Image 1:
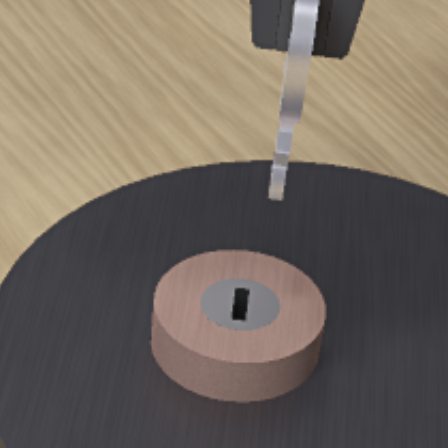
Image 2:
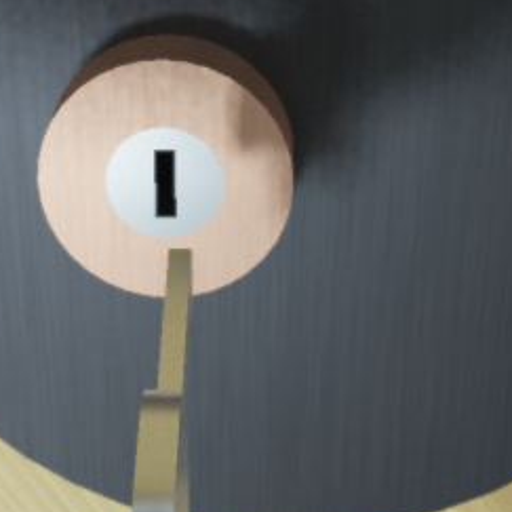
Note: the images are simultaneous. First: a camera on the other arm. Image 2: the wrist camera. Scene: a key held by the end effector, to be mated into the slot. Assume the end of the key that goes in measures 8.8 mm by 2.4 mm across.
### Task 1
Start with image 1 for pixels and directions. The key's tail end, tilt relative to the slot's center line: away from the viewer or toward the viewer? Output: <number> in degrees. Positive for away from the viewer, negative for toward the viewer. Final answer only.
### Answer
-13
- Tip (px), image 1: (275, 193)
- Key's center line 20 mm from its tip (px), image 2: (173, 392)
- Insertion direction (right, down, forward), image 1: [-0.15, 0.79, 0.59]
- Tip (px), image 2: (182, 262)
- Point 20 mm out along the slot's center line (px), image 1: (250, 219)
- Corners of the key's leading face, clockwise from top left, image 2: (170, 252), (192, 253), (193, 271), (171, 271)
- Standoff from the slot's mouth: 24.9 mm
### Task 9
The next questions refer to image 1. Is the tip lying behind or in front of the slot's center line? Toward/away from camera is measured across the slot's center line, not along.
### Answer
Behind
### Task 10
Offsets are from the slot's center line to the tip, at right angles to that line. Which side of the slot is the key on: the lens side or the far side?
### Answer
the far side
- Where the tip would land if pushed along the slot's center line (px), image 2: (195, 172)
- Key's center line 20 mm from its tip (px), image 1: (287, 117)
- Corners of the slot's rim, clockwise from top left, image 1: (235, 287), (249, 289), (245, 321), (230, 319)
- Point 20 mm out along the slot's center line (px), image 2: (152, 255)
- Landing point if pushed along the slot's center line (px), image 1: (261, 300)
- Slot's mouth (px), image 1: (240, 304)
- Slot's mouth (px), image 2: (165, 183)
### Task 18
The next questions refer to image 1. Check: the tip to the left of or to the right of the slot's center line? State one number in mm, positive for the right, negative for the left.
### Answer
+3.7
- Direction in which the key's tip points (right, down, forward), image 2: [0.03, -0.69, 0.72]
